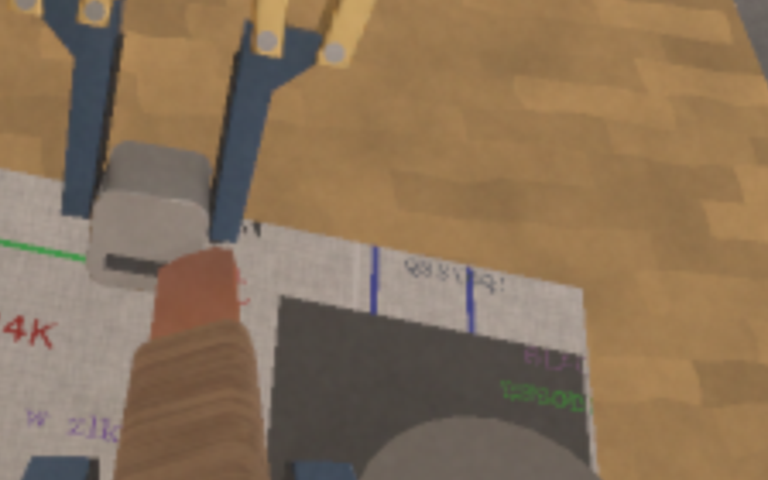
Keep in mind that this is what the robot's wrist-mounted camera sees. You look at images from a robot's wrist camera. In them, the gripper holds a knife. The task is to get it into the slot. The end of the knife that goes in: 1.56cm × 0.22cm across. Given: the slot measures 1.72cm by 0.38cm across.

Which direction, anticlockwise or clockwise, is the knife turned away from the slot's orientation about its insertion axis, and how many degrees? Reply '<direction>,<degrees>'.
anticlockwise,26
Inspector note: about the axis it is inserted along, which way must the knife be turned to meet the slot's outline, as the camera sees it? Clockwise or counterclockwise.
clockwise
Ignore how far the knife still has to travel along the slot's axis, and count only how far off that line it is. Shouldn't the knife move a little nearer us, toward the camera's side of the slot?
No
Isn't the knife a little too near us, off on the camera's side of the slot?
Yes
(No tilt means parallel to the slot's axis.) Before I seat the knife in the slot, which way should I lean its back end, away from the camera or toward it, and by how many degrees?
Away from the camera, by 6 degrees.
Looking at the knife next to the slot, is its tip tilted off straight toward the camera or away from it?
Its tip is tilted off away from the camera.
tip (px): (197, 254)
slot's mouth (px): (142, 267)
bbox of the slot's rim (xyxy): [103, 253, 181, 280]
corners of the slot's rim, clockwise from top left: (105, 253), (181, 265), (179, 280), (103, 268)
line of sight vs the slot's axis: 20°
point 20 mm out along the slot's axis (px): (136, 299)
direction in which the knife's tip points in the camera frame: [-0.03, -0.26, 0.97]
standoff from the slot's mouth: 18.9 mm
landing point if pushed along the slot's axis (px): (199, 226)
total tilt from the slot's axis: 6°
